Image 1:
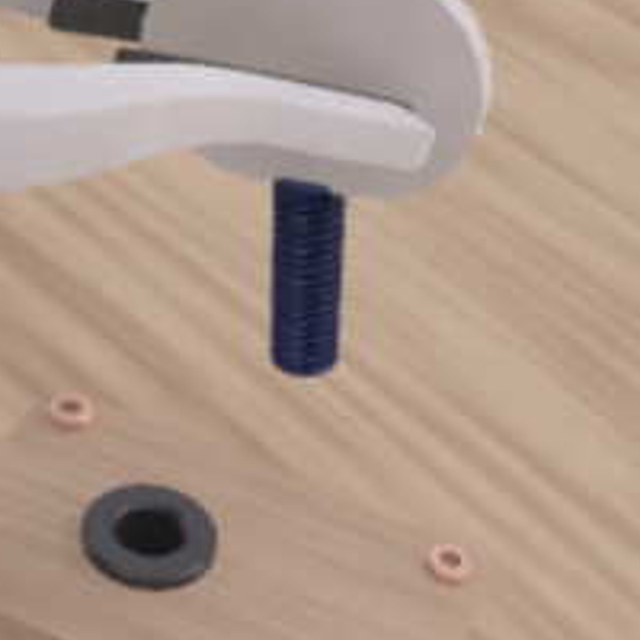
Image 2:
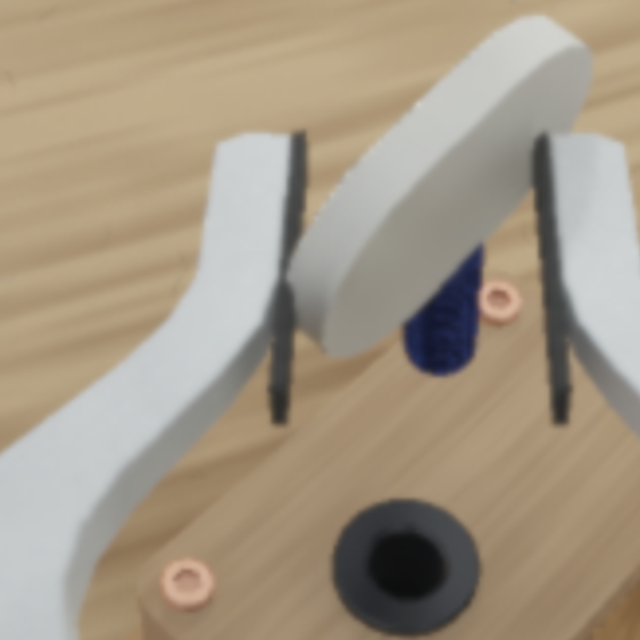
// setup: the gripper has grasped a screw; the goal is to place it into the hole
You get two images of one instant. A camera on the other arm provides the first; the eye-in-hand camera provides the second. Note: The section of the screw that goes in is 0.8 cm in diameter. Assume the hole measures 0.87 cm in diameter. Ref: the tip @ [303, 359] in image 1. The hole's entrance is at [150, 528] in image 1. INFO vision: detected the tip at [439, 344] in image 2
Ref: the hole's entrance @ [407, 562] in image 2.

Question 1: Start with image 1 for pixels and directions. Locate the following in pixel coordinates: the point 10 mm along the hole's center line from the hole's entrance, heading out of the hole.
[160, 469]
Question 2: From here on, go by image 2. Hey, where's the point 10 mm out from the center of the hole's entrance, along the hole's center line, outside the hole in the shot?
[416, 529]
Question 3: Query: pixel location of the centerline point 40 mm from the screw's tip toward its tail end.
[445, 159]
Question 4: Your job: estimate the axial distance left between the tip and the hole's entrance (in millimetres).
25.6 mm
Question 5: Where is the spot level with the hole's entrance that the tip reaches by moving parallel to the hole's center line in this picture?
[414, 449]
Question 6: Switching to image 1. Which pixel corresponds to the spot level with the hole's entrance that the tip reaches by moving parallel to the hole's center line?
[263, 518]
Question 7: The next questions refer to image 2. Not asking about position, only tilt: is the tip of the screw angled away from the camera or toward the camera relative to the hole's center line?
away
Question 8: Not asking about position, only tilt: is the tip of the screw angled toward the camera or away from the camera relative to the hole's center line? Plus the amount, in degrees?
away, 9°
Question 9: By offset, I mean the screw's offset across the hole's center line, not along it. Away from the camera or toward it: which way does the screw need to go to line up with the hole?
toward
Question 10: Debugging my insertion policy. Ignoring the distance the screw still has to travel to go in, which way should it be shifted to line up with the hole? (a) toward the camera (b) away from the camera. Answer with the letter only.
a
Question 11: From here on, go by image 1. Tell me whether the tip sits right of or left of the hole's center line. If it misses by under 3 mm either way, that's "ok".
right
